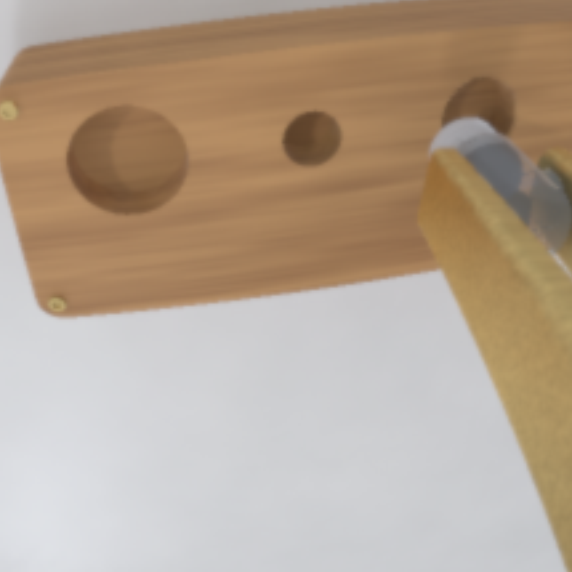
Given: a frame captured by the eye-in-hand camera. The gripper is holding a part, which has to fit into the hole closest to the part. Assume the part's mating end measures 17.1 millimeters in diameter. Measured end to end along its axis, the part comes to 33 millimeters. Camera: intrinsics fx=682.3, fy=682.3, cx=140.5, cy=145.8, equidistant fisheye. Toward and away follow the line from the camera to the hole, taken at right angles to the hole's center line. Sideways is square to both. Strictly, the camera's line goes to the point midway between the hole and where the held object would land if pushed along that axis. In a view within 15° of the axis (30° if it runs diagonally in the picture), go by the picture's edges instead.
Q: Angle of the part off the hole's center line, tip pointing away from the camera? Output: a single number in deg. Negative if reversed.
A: 0
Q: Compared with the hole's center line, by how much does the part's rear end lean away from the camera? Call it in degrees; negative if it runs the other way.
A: 0
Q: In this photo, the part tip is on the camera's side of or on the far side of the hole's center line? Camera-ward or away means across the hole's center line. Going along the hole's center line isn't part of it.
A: Camera's side
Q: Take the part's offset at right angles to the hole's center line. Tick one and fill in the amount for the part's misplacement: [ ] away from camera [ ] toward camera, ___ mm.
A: Toward camera, 4.0 mm
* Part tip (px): (462, 152)
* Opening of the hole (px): (481, 117)
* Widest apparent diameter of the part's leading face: 72 px
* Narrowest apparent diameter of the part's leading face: 58 px
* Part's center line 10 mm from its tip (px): (479, 173)
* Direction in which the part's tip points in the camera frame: [0.02, -0.43, 0.90]
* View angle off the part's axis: 36°
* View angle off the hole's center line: 35°
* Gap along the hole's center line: 9.6 mm
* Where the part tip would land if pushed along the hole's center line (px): (446, 134)
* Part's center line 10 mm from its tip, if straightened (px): (480, 173)
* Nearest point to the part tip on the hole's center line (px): (498, 134)
